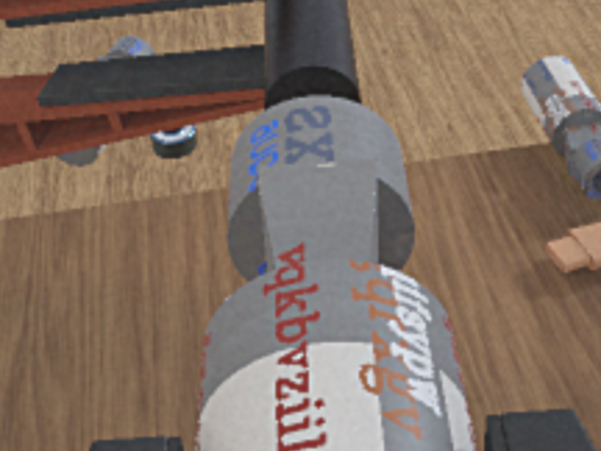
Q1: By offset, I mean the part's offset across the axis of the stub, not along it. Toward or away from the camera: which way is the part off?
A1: Toward the camera
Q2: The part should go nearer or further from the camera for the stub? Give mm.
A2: Further, 1.6 mm.
